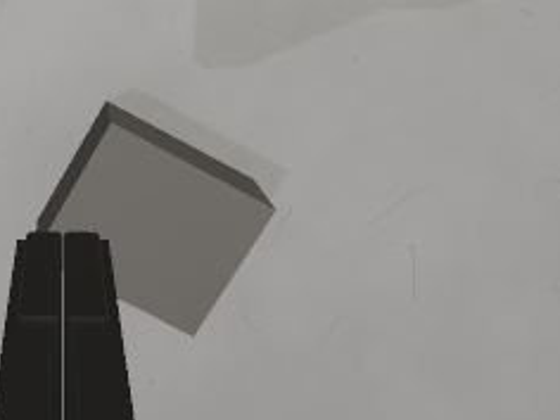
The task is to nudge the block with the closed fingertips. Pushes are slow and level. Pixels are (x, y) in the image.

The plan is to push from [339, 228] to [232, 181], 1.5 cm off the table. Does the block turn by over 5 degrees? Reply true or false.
true
